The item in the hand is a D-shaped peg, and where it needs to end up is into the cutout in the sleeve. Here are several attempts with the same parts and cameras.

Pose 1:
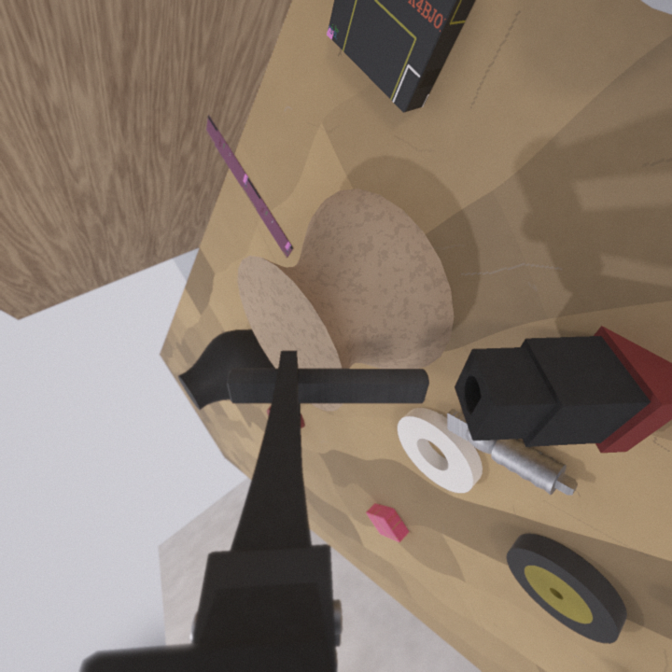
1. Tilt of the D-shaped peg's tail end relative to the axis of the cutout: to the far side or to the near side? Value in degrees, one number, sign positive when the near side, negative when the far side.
-0.5

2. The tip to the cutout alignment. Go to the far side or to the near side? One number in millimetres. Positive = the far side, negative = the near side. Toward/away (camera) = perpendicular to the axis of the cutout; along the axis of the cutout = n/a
-2.3

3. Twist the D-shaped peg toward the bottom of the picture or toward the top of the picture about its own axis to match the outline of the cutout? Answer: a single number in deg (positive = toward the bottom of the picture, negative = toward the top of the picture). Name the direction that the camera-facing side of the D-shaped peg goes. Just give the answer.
7.9
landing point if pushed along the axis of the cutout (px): [467, 384]

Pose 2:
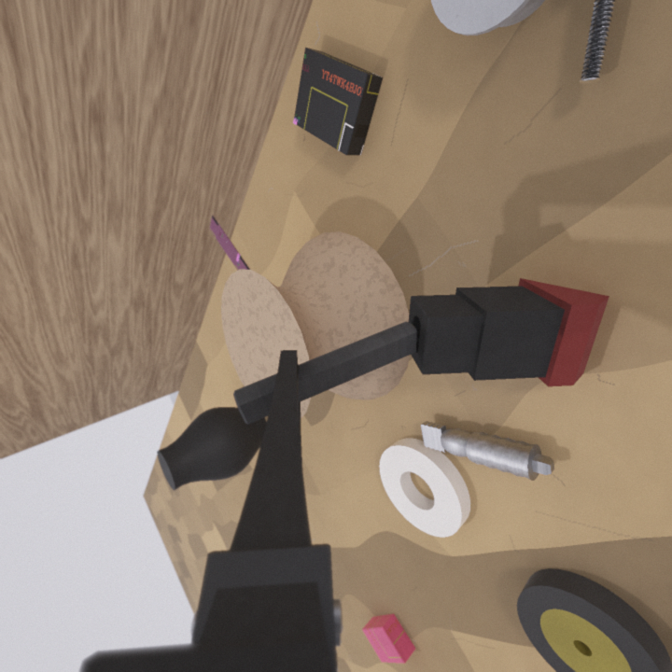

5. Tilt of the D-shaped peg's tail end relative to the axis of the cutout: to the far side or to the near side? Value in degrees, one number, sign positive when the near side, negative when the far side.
10.1

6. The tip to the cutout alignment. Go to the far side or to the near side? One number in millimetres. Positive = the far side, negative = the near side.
1.8

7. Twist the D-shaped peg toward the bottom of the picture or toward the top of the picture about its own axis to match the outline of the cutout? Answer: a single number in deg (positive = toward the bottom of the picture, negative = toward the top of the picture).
-14.5
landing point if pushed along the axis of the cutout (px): [417, 335]
